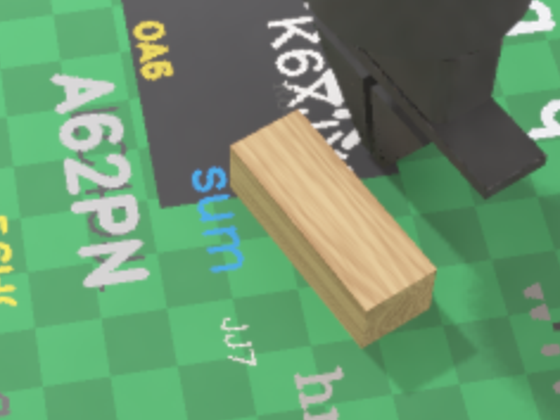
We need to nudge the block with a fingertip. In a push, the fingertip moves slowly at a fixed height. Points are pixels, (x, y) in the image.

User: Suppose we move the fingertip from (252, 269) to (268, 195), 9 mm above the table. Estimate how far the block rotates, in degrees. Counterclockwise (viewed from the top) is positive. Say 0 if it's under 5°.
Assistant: -15
